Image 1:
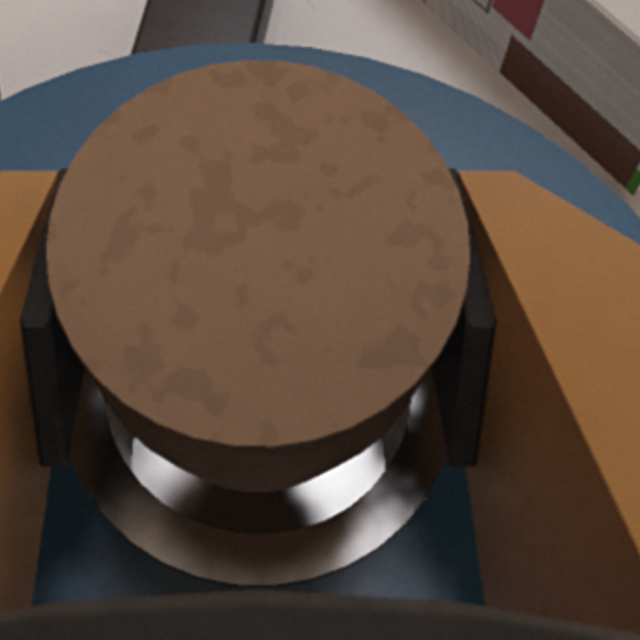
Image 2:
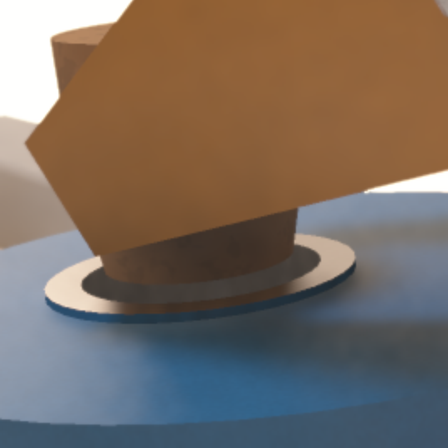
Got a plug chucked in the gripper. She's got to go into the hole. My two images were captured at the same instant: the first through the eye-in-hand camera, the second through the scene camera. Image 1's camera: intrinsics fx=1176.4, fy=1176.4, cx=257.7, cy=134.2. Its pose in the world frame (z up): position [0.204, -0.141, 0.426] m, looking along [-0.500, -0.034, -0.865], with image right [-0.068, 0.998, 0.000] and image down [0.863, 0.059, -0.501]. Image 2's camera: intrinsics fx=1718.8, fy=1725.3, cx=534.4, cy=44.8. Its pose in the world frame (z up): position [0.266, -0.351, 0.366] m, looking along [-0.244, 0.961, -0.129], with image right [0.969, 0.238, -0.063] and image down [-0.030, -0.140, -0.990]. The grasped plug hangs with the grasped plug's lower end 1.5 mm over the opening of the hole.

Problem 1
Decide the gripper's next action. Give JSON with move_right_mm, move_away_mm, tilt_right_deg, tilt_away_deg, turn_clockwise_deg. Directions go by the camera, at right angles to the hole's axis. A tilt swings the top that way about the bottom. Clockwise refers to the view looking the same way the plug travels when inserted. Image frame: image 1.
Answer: {"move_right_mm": 0.0, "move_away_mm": -0.2, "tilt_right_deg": 0, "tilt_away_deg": 0, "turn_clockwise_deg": 0}
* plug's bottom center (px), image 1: (257, 367)
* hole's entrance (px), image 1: (258, 374)
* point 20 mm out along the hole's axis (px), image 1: (258, 301)
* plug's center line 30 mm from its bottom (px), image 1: (258, 244)
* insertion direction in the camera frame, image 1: [0.00, 0.50, 0.87]
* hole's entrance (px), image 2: (202, 269)
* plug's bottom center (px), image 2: (199, 259)
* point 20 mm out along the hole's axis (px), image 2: (189, 123)
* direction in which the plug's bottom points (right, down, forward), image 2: [0.06, 0.99, 0.13]
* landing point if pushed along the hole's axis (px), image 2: (200, 269)
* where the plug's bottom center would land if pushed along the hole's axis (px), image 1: (257, 372)
